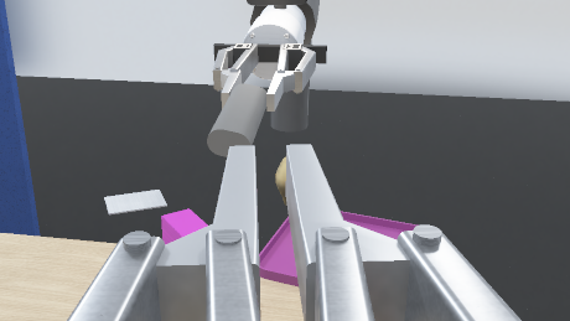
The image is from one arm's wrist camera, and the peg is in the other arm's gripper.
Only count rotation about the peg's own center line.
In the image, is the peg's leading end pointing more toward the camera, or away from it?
toward
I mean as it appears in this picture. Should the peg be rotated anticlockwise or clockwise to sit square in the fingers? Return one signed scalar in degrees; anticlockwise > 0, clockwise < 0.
11
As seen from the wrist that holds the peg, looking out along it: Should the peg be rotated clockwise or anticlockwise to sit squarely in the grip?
clockwise
